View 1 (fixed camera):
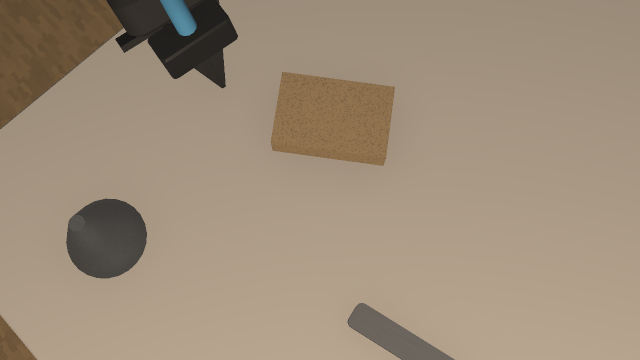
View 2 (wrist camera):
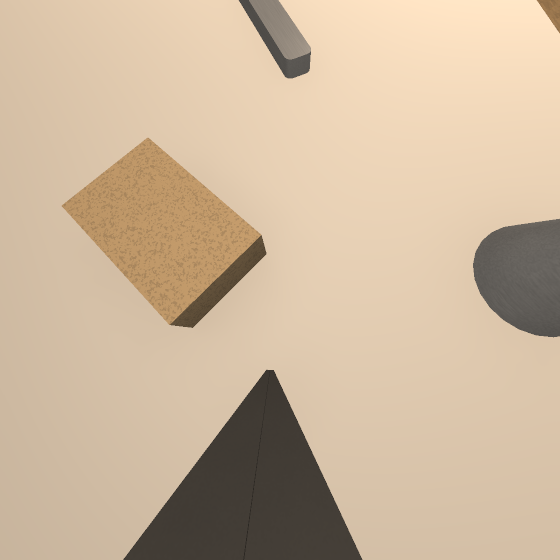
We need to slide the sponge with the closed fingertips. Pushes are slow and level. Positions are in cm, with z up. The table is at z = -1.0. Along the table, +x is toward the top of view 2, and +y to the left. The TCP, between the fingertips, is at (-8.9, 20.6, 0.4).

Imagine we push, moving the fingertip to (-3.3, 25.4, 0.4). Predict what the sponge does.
It slides along with almost no turn.

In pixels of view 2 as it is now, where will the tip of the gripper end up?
(189, 266)

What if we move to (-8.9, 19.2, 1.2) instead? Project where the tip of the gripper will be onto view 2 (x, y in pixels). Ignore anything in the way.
(300, 375)

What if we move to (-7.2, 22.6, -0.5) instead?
(237, 337)

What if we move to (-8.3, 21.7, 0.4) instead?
(250, 358)

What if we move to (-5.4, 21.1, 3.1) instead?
(254, 291)

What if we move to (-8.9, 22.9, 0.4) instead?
(225, 372)

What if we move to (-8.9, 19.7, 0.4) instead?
(289, 370)
